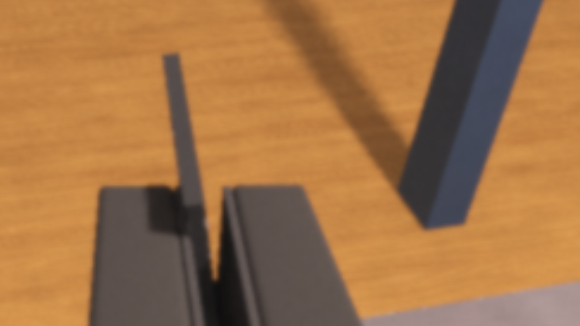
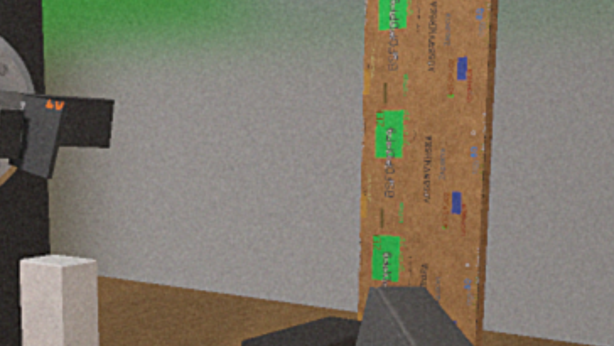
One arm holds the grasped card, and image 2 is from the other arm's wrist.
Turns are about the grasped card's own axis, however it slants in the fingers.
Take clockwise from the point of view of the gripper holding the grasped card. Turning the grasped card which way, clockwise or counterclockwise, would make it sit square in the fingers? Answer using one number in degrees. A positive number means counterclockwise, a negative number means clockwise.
-9
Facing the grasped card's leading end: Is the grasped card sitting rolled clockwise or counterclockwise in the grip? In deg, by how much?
clockwise, 9°
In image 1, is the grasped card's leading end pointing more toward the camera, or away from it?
away
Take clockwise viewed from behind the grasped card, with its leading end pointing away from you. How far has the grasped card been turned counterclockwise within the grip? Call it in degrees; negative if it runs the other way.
9
